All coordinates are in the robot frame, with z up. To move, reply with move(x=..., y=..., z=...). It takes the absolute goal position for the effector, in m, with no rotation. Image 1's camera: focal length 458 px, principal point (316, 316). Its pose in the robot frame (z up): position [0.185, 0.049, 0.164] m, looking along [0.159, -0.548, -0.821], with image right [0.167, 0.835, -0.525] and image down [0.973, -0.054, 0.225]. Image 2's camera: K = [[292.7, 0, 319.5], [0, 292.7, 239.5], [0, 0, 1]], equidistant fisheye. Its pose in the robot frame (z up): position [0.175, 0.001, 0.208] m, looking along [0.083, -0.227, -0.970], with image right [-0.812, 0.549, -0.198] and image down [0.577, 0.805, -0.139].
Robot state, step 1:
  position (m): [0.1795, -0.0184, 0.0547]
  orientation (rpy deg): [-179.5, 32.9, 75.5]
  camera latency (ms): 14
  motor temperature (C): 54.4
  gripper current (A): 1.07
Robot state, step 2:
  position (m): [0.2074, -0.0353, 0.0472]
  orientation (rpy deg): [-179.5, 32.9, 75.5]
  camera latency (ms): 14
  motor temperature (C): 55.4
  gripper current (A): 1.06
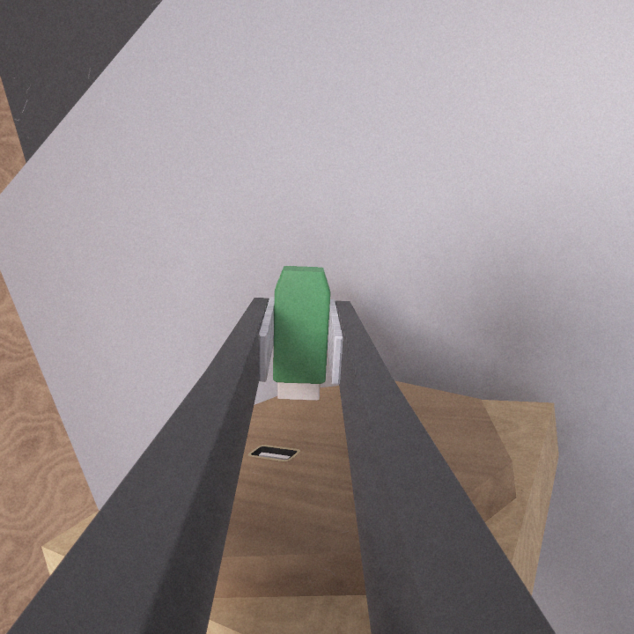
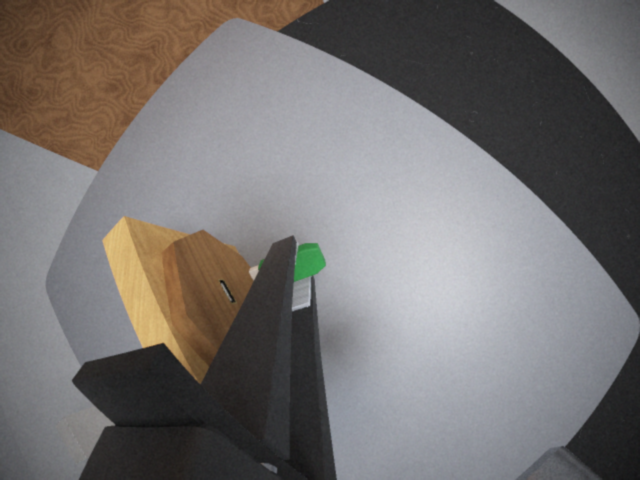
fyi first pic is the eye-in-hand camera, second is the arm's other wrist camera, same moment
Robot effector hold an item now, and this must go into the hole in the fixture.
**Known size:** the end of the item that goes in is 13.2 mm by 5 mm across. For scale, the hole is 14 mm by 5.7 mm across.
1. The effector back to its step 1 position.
move(x=0.1795, y=-0.0184, z=0.0547)
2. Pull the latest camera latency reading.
14 ms
